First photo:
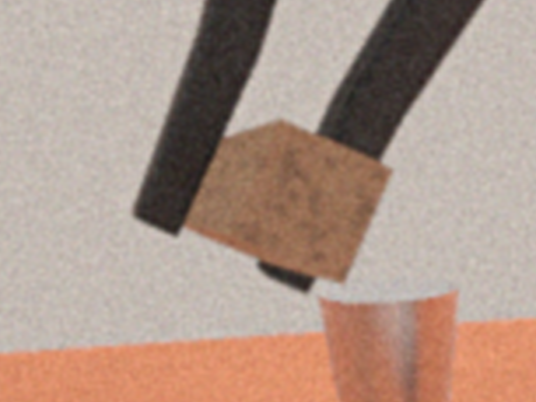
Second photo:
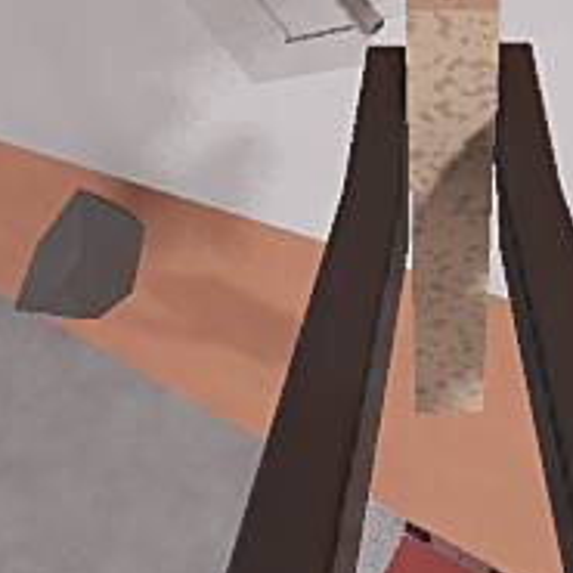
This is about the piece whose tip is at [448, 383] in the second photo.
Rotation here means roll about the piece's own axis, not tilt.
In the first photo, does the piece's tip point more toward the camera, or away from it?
toward
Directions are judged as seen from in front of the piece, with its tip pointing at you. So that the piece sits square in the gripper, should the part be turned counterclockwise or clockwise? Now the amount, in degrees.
0 deg
